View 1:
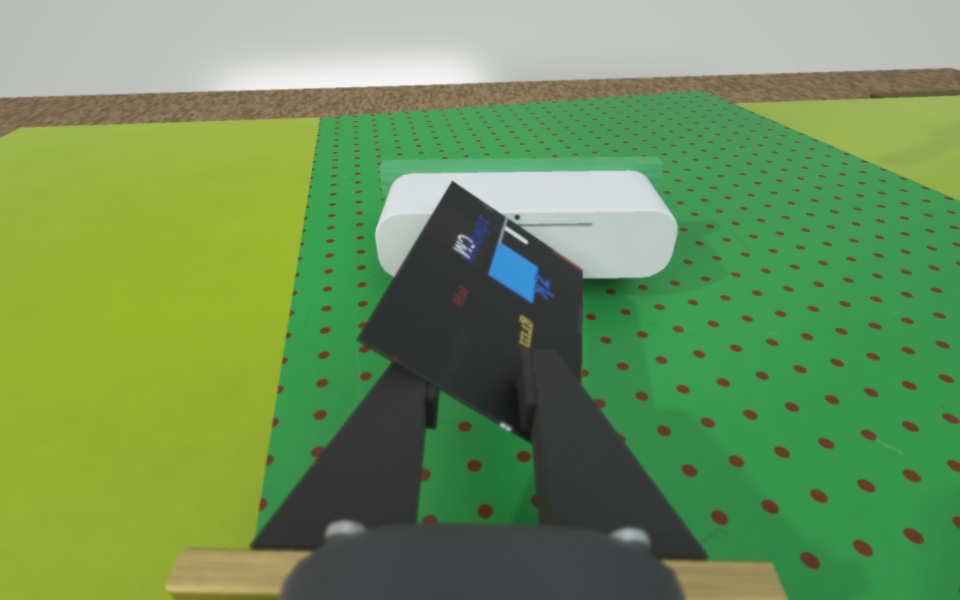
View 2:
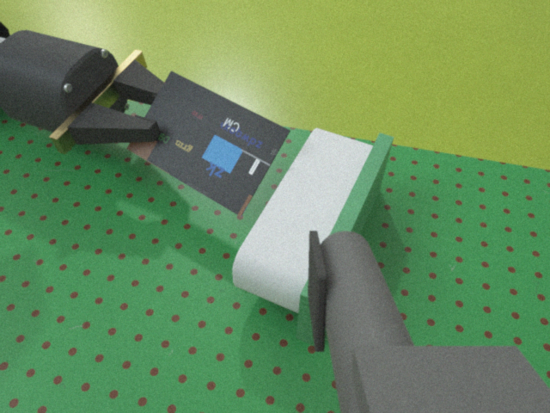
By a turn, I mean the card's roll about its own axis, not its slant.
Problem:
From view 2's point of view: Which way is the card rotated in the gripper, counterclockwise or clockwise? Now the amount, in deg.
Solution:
29.8° counterclockwise
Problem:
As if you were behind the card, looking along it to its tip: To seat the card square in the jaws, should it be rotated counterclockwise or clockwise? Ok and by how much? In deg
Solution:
29.8° counterclockwise
